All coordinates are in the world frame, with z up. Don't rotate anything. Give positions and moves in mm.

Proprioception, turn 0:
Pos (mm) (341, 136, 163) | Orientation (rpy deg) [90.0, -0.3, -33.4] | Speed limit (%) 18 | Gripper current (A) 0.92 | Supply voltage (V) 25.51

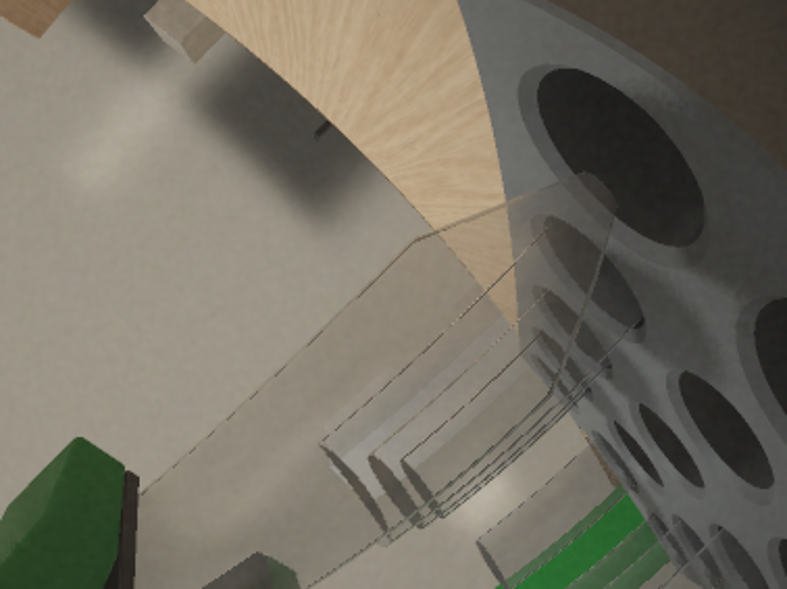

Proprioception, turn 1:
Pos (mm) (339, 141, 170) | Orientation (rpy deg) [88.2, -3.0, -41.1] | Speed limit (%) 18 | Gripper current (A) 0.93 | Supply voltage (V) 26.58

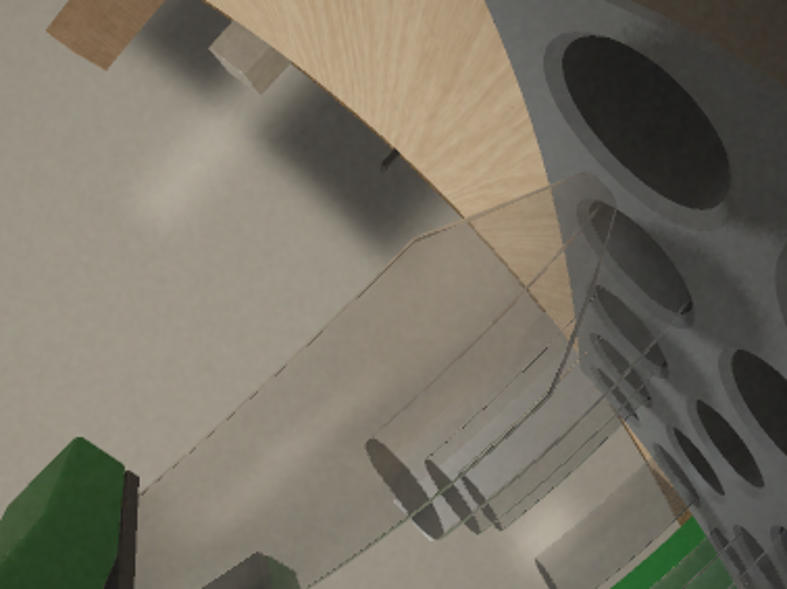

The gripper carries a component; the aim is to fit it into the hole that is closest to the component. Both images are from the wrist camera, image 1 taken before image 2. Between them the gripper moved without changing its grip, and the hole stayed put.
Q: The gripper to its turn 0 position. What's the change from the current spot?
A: (2, -5, -7)
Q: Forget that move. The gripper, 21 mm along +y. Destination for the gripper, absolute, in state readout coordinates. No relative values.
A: (339, 162, 170)
